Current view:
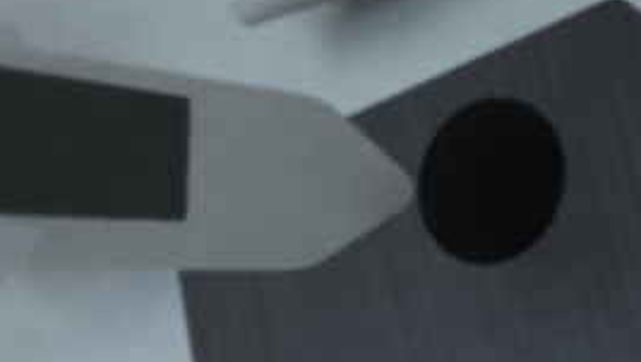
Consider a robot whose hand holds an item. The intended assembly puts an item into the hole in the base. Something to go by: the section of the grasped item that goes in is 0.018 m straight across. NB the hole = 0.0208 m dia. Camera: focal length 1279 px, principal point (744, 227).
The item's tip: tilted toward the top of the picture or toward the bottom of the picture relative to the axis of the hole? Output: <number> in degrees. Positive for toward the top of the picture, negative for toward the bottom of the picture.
7.3

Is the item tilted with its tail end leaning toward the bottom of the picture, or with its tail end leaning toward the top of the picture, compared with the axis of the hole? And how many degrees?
7.3° down

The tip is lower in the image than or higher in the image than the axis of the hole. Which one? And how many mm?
4.2 mm lower

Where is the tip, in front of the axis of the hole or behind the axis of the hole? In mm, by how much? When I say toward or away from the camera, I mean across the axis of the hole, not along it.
4.4 mm behind
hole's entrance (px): (489, 180)
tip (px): (397, 189)
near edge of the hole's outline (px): (561, 201)
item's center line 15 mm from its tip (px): (302, 182)
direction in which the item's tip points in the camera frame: [0.41, 0.03, 0.91]
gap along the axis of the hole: 10.5 mm
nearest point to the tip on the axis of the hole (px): (439, 163)
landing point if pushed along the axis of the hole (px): (449, 204)
